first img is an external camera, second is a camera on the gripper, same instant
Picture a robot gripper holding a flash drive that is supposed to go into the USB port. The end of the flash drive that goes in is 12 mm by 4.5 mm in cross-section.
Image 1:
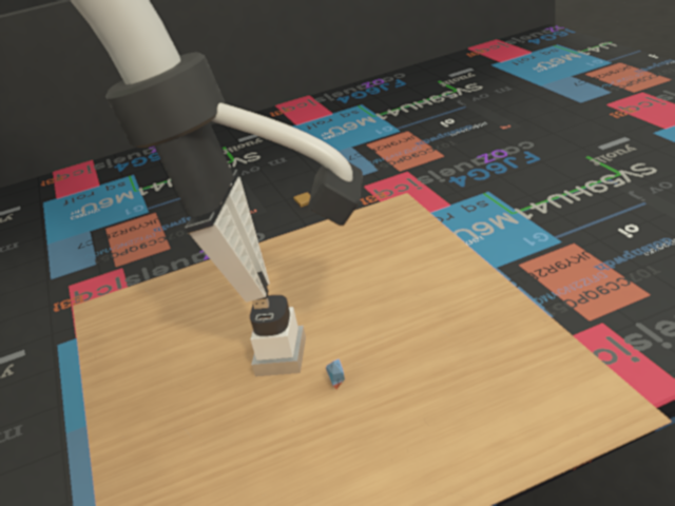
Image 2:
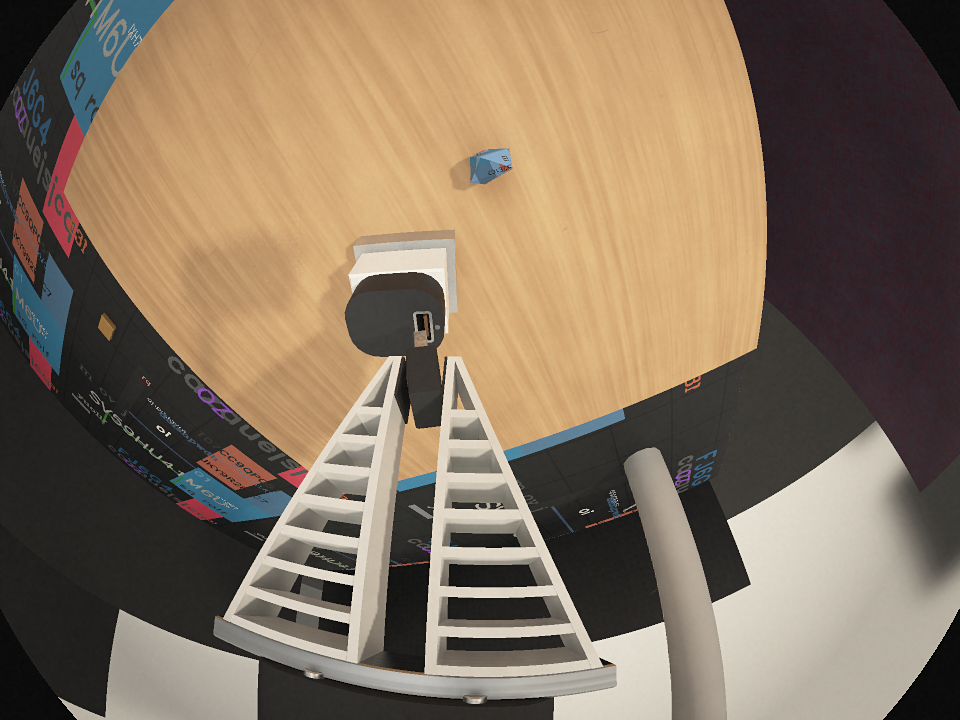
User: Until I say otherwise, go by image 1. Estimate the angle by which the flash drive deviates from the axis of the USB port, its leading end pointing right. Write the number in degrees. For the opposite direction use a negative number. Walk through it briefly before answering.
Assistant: Leading end at [261, 306]
10 mm back along its center line: [259, 297]
If it were straight, that would be at [259, 296]
The difference has a component of 0.4 px left
At about 1.23 px/mm, that's 0.4 / 1.23 = 0.3 mm
Its back end leans asin(0.3 / 10) = 2° that way, so its leading end points right
So: 2
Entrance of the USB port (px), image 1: [264, 316]
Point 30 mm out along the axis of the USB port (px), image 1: [256, 287]
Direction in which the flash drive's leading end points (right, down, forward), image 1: [0.16, 0.76, 0.63]
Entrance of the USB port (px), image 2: [423, 327]
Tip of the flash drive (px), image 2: [421, 344]
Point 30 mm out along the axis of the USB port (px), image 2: [417, 380]
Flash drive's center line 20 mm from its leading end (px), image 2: [425, 381]
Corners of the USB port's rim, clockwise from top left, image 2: [415, 314], [428, 313], [431, 340], [419, 340]
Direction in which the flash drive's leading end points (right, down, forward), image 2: [-0.19, -0.62, 0.76]
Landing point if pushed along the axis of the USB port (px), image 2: [423, 327]
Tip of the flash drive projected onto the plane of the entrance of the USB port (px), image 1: [264, 316]
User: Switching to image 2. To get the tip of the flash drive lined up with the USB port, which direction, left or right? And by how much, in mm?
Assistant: 0.0 mm
